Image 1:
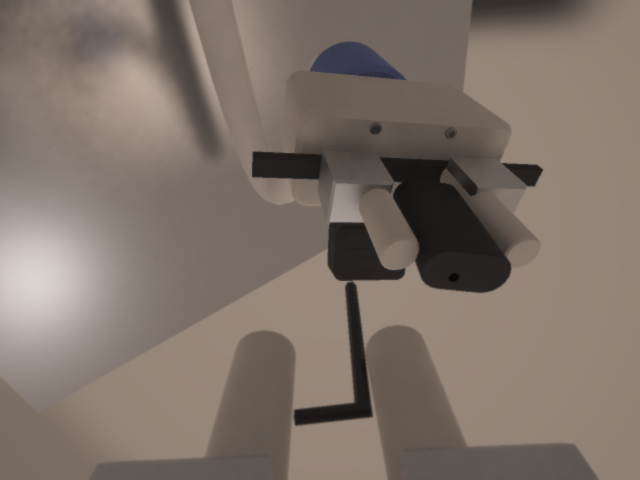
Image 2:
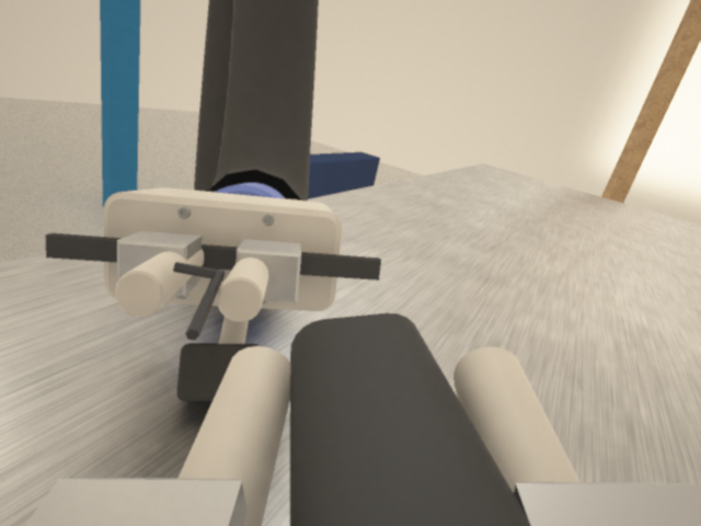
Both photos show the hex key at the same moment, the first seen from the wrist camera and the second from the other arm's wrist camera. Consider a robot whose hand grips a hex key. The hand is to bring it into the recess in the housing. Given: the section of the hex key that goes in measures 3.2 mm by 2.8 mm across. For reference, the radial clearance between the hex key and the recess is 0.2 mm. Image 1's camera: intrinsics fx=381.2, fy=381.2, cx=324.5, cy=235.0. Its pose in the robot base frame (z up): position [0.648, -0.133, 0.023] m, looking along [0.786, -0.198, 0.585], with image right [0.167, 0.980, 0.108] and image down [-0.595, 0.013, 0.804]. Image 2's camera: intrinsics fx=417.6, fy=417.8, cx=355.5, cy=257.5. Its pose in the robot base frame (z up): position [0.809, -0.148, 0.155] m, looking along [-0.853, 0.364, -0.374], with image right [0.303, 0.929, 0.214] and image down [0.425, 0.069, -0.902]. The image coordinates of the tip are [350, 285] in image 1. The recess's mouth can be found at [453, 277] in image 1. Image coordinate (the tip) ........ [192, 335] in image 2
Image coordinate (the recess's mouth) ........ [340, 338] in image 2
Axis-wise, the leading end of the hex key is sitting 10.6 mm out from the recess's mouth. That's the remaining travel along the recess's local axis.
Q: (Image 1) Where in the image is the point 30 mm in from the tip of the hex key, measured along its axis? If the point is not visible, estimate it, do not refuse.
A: [359, 376]
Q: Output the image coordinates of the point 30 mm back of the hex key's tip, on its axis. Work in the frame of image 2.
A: [214, 284]
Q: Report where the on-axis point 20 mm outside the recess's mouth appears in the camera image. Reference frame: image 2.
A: [332, 299]
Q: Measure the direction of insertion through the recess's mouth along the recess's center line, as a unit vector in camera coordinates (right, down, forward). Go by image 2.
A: [0.14, 0.32, -0.93]
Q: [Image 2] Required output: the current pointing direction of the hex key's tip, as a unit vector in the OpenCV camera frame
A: [0.14, 0.32, -0.93]
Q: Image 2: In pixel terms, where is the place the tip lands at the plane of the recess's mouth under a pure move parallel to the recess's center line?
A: [180, 361]
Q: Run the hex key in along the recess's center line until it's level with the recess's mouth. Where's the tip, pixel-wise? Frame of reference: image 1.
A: [348, 263]
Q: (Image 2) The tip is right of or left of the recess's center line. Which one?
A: left
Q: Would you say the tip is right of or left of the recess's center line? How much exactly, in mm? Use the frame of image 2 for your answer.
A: left, 32.0 mm
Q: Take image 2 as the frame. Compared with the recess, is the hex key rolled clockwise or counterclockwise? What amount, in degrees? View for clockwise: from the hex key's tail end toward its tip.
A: counterclockwise, 17°
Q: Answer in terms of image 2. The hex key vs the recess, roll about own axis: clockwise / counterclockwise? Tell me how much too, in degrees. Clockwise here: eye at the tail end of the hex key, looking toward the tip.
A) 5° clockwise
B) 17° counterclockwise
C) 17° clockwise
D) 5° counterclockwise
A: B
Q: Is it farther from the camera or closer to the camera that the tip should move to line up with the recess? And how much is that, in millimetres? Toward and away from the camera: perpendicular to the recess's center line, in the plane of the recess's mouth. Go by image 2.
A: closer, 8.1 mm
